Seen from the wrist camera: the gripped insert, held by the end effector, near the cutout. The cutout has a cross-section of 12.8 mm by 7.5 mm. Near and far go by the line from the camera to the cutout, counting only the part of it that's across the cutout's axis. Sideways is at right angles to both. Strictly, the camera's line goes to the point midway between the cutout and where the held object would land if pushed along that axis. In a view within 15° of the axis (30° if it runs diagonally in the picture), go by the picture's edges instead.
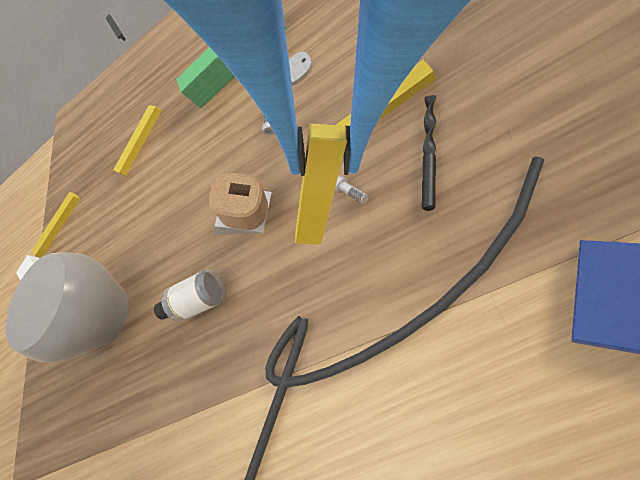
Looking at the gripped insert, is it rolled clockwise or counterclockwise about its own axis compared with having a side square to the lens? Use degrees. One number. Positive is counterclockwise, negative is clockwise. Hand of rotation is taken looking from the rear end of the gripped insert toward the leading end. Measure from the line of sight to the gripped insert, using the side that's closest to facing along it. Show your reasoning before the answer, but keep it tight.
Across its leading end, its midline runs from [296, 237] to [319, 238]
Square to the camera, that would run from [296, 236] to [319, 240]
So it's rolled about 10° counterclockwise
So: 10
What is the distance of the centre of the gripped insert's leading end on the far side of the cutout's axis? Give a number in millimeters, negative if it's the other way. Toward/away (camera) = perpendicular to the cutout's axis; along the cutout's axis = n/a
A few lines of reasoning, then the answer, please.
Leading end at [308, 238], cutout at [239, 189]
Gap along the axis ≈ 39.1 mm
Pushed straight in, it lands at [311, 259]
Its miss has a component of 90.2 px towards the camera
Scale that way ≈ 1.58 px/mm
Offset = 90.2 / 1.58 = 57.1 mm
So: -57.1
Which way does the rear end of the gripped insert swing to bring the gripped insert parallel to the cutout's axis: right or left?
left
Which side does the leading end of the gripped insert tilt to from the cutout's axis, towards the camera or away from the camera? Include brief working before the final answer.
Leading end at [308, 238]
50 mm back along its center line: [320, 171]
If it were straight, that would be at [301, 195]
The difference has a component of 18.1 px away from the camera
At about 2.48 px/mm, that's 18.1 / 2.48 = 7.3 mm
Its rear end leans asin(7.3 / 50) = 8° that way, so its leading end points towards the camera
So: towards
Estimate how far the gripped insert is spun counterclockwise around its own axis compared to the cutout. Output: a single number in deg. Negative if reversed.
9
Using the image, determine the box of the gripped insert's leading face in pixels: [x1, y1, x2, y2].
[296, 232, 319, 244]
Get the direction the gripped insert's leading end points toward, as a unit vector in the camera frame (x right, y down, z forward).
[-0.12, 0.50, 0.86]
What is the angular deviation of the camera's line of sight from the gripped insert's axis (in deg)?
31°
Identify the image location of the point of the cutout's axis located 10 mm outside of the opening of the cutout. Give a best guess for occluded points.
[236, 182]
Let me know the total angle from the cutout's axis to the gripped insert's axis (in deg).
14°
